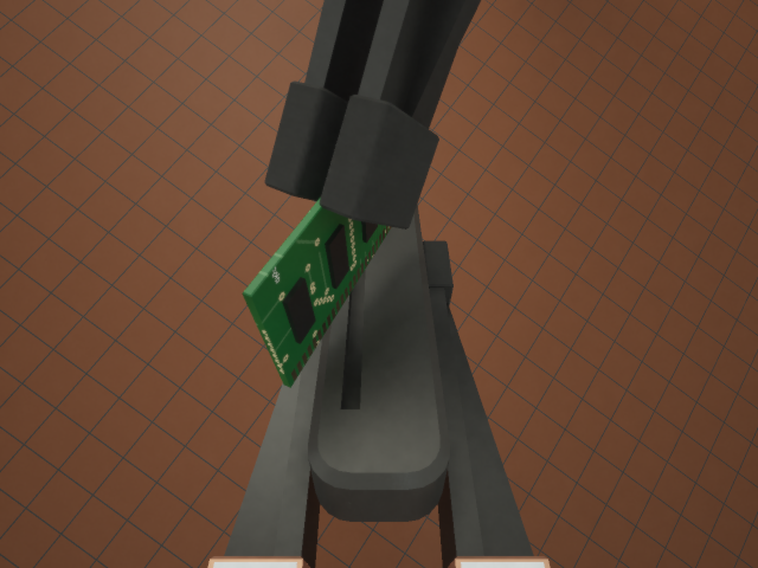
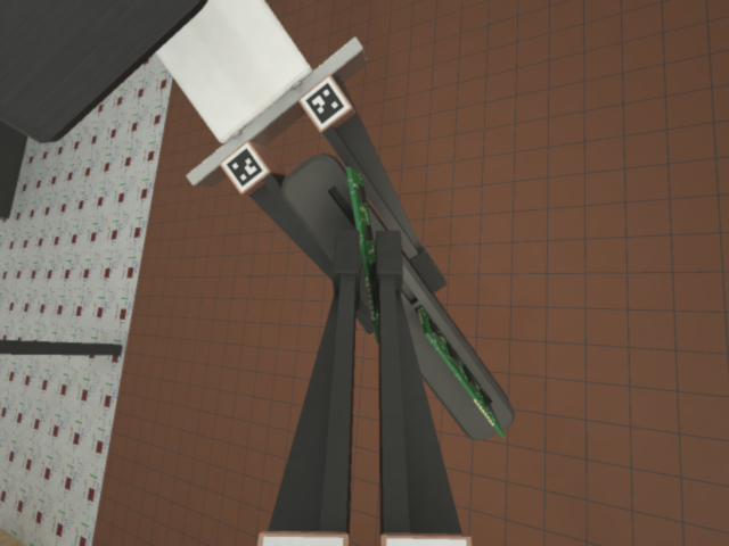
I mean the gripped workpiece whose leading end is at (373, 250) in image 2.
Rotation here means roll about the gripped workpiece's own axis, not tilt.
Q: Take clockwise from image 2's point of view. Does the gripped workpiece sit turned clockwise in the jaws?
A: No
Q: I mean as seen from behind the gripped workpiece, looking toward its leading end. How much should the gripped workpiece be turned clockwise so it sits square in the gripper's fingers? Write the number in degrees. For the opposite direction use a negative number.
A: +10.4
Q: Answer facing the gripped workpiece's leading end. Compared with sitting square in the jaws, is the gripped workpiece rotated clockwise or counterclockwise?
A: Clockwise
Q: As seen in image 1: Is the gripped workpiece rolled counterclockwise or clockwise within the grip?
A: Counterclockwise
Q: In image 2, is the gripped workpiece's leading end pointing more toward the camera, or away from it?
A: Away
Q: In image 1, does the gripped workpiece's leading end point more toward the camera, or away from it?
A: Away
